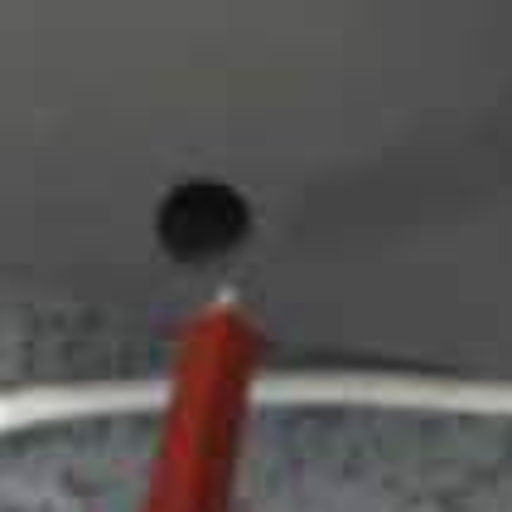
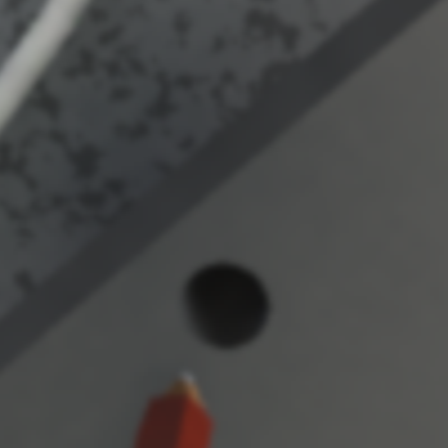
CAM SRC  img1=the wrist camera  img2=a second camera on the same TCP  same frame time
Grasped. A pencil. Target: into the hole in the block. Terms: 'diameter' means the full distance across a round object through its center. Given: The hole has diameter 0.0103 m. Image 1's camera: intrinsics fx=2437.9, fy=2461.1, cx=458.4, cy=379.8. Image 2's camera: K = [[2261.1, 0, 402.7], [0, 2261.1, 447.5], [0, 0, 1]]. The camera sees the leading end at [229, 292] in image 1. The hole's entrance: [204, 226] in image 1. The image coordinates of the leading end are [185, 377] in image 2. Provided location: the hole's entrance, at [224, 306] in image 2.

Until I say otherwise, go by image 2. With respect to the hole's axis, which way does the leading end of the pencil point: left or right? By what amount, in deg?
1.8° left

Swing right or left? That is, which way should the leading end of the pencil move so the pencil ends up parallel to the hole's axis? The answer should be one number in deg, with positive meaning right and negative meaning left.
+1.8

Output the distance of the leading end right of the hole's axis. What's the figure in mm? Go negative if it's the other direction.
-1.9

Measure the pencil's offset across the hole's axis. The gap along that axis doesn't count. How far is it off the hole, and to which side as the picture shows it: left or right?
1.9 mm to the left

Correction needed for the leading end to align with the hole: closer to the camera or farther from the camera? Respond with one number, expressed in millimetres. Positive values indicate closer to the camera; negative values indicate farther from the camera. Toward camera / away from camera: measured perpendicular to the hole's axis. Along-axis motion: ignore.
+3.0

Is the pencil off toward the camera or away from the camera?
away from the camera

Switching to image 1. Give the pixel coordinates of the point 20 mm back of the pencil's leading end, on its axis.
[214, 369]

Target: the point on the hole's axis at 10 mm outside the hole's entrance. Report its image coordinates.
[198, 260]

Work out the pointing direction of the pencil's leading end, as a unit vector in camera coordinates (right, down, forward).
[-0.02, -0.38, 0.93]

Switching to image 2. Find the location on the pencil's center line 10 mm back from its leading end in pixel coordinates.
[178, 411]

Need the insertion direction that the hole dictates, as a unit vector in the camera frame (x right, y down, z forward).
[0.02, -0.38, 0.93]

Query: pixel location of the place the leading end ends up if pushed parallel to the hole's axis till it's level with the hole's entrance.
[201, 325]

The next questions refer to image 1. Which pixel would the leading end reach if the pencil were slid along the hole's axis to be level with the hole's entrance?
[237, 232]
